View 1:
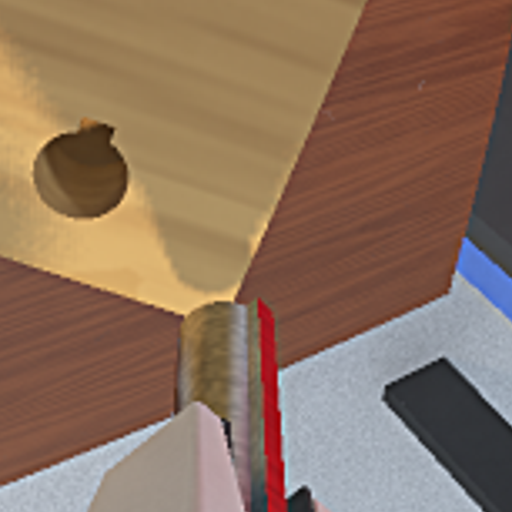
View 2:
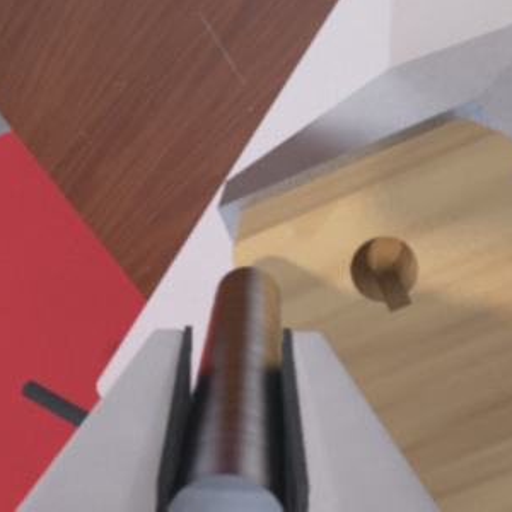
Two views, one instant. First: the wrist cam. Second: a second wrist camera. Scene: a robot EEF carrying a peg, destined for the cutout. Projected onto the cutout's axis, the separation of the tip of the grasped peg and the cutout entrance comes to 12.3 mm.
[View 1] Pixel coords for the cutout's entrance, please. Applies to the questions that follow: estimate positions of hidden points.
(80, 176)

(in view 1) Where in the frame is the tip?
(222, 338)

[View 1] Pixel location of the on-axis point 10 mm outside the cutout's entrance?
(70, 211)

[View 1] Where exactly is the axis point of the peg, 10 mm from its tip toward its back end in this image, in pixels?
(222, 386)

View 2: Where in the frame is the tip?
(247, 298)

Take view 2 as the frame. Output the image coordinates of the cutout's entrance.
(384, 269)

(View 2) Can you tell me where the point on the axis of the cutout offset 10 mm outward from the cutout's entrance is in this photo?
(393, 289)

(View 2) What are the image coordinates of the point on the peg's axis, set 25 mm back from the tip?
(240, 370)

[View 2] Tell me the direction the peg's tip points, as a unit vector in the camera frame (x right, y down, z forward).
[0.02, -0.09, 1.00]

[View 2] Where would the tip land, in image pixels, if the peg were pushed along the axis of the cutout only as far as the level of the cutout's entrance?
(249, 273)

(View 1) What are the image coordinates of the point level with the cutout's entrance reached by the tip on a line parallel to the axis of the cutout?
(222, 286)

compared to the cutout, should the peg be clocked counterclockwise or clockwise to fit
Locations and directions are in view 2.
counterclockwise
